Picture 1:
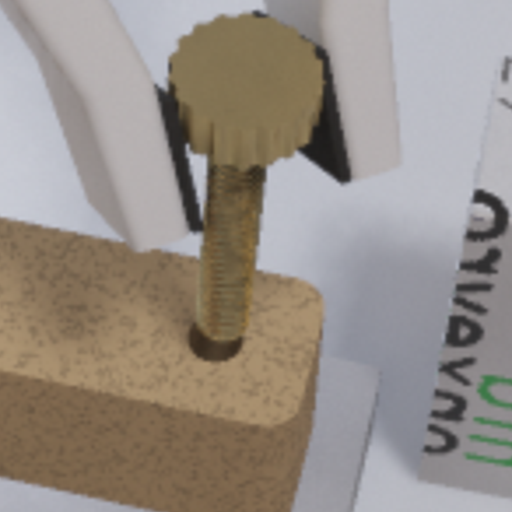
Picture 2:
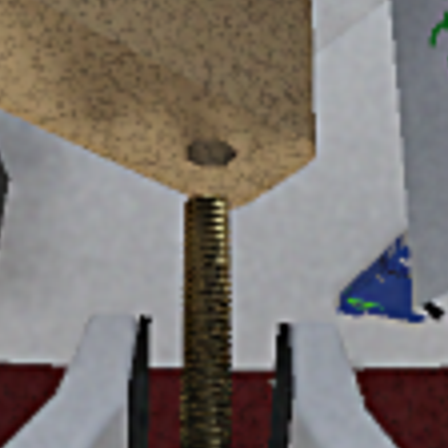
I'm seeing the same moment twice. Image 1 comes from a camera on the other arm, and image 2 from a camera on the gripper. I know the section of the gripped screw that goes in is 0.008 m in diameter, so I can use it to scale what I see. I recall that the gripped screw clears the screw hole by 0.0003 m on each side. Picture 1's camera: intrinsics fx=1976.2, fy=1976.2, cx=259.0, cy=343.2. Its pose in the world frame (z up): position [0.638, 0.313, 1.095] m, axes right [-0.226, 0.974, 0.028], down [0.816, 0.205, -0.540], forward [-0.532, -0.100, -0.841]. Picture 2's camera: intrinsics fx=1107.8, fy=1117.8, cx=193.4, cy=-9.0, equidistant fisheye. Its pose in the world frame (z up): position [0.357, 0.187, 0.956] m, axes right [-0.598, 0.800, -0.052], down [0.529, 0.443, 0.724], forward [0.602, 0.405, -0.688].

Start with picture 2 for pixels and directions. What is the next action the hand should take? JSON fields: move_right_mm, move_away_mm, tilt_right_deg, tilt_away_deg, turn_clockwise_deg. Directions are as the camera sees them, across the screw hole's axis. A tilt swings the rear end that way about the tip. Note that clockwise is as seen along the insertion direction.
{"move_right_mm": 0.0, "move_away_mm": -2.6, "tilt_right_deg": -2, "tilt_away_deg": 0, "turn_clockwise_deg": 0}
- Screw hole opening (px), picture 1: (215, 338)
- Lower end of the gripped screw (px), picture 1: (222, 320)
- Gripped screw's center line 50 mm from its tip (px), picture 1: (243, 94)
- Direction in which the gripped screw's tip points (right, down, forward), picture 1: [-0.07, 0.55, 0.83]
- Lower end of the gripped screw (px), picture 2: (207, 204)
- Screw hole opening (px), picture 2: (210, 153)
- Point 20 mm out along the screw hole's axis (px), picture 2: (204, 256)
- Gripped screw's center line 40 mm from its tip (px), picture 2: (206, 430)
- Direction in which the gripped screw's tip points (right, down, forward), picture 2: [0.01, -0.73, 0.69]
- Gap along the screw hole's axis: 8.5 mm
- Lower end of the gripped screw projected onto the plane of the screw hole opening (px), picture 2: (209, 162)
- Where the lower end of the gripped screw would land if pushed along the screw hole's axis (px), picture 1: (221, 352)
